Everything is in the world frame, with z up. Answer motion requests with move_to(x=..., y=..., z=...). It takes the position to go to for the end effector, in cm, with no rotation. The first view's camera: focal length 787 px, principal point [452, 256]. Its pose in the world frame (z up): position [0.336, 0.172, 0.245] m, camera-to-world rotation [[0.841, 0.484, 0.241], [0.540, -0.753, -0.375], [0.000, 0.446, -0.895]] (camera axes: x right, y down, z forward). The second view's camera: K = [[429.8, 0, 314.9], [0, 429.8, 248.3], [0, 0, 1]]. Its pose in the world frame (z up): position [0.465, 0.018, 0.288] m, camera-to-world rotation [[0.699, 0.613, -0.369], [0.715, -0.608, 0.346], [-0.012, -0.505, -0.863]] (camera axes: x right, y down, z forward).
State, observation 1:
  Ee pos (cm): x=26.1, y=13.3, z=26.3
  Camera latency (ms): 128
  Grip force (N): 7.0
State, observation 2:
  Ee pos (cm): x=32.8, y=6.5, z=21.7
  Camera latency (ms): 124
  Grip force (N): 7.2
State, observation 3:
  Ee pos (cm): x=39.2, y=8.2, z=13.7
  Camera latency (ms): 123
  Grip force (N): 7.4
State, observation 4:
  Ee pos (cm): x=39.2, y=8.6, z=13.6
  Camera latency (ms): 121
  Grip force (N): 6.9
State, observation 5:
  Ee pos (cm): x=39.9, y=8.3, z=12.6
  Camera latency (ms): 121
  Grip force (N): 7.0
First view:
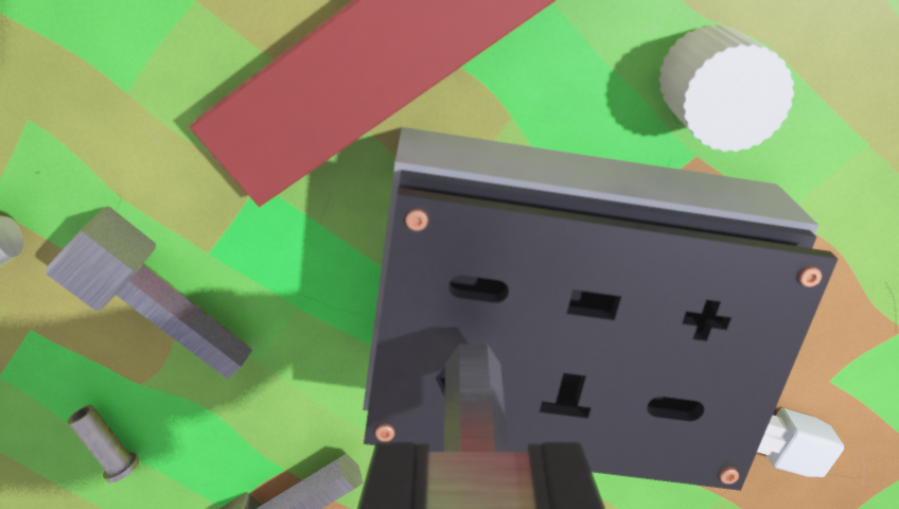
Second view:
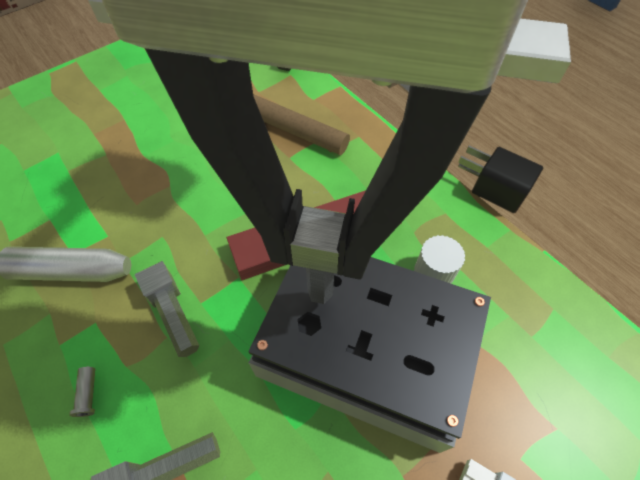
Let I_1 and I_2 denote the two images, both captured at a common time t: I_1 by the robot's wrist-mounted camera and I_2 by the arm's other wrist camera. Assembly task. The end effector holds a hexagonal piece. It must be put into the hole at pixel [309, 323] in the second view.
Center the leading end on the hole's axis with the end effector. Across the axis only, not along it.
move_to(x=40.4, y=7.0, z=12.6)
